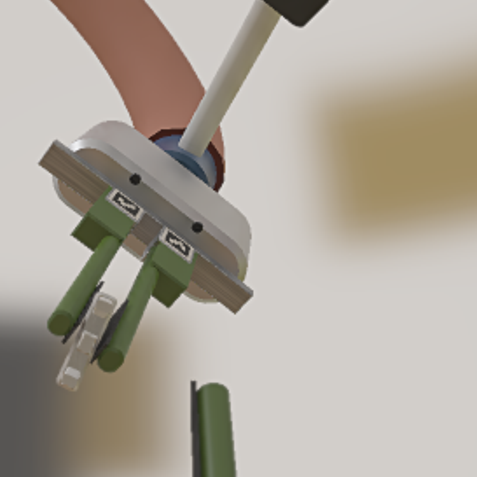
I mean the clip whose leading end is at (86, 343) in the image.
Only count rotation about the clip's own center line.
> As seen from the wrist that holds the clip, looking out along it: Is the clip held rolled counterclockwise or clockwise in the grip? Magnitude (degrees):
clockwise, 11.5°
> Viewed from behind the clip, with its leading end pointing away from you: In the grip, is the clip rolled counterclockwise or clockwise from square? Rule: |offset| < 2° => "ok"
clockwise
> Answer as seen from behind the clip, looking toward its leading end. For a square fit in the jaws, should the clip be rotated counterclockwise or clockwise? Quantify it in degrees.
counterclockwise, 11.5°
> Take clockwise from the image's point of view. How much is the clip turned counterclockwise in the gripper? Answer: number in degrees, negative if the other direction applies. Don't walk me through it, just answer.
+11.5
